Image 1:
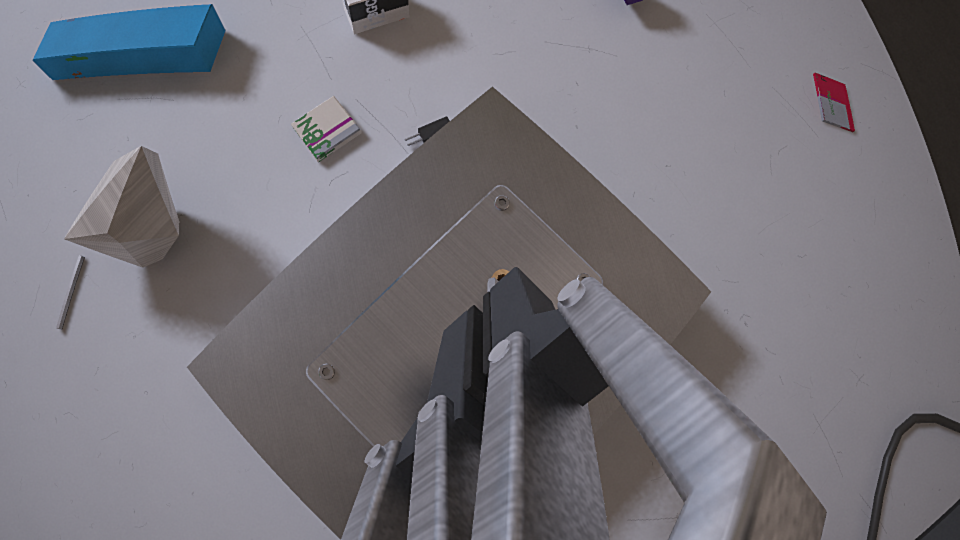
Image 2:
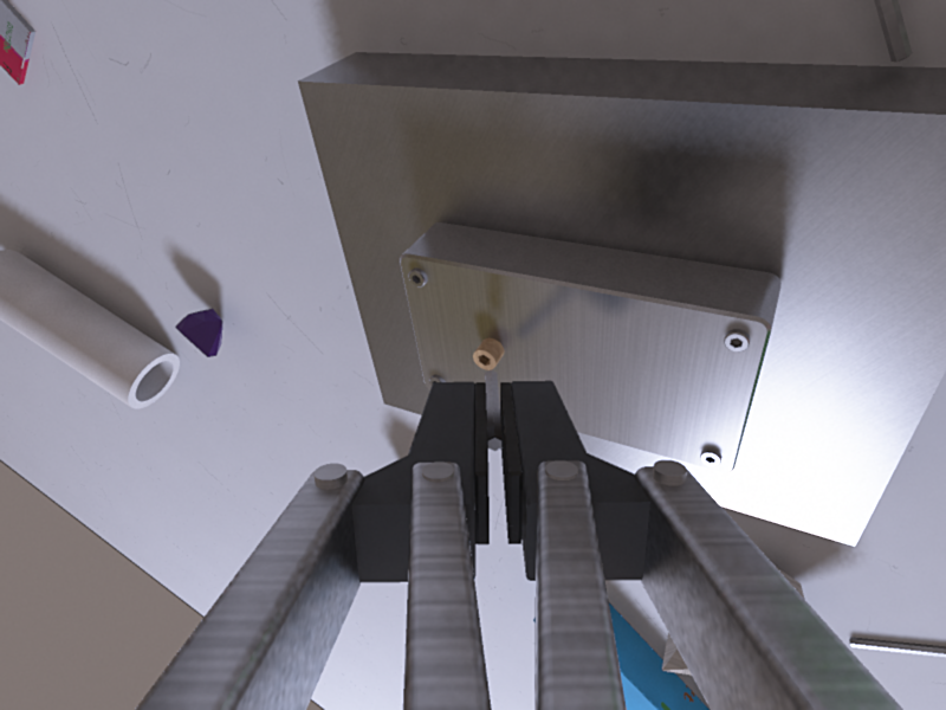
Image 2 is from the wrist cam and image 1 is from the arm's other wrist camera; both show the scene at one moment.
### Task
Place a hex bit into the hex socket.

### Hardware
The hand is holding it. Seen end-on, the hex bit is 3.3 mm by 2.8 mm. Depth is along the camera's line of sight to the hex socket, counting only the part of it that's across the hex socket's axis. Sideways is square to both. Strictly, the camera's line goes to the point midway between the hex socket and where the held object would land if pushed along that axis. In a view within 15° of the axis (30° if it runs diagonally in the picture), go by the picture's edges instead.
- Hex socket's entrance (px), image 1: x=502, y=279
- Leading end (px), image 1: x=493, y=282
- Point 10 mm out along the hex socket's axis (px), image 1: x=507, y=271
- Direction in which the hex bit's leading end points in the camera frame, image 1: [0.01, -0.35, 0.94]
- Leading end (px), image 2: x=491, y=375
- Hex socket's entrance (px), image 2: x=484, y=360
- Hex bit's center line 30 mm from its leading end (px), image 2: x=494, y=434
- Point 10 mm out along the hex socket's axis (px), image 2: x=465, y=386
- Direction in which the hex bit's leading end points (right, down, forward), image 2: [0.01, -0.35, 0.94]
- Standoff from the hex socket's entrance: 0.0034 m
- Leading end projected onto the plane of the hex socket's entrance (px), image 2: x=497, y=366
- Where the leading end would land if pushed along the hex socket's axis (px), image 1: x=491, y=284

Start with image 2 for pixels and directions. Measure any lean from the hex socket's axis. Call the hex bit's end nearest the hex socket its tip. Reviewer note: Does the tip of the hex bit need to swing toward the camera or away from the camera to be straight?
The tip needs to swing 32° toward the camera.

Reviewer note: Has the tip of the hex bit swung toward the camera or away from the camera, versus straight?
The tip has swung 32° away from the camera.

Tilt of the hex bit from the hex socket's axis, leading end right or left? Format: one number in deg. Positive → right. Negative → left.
-13

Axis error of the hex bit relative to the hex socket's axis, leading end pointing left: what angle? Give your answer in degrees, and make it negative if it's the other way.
+13
